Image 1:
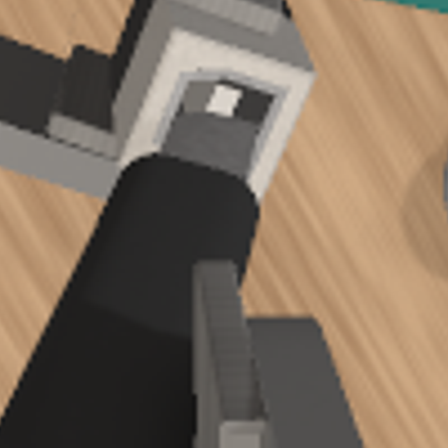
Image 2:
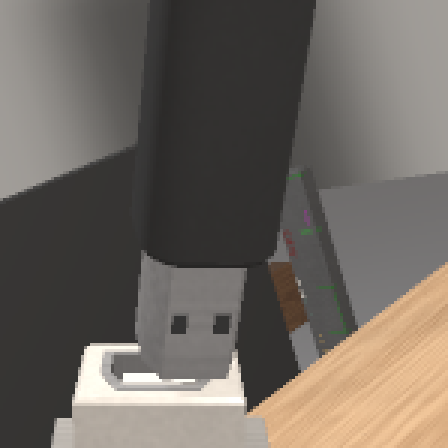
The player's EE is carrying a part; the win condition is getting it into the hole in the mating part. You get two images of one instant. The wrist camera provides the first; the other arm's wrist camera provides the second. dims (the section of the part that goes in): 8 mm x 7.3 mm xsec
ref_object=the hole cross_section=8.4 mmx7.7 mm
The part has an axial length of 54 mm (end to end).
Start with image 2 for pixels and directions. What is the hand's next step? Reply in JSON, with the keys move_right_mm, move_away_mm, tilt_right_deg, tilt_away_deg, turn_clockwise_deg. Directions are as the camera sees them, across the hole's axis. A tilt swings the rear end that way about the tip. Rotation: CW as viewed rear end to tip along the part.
{"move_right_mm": -2.3, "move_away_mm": -0.1, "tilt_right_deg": -6, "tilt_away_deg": 14, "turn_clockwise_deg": 10}
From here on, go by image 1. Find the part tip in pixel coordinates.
(210, 152)
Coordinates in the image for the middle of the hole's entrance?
(217, 123)
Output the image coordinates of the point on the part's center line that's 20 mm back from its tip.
(164, 270)
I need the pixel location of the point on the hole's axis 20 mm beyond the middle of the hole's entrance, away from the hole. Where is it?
(244, 237)
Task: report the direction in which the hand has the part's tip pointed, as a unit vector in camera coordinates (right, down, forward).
[0.26, -0.31, 0.91]
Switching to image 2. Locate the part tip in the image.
(185, 355)
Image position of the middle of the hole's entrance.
(159, 369)
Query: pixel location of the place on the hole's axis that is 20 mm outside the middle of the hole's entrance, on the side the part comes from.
(156, 142)
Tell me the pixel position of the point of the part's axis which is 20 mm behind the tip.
(212, 145)
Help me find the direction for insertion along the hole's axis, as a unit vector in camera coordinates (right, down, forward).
[0.02, 0.98, 0.21]
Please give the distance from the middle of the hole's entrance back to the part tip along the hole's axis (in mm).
1 mm
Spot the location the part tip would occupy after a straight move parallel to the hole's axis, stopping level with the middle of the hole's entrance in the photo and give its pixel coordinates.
(185, 368)
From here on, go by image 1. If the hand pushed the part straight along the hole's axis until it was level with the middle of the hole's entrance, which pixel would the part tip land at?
(208, 146)
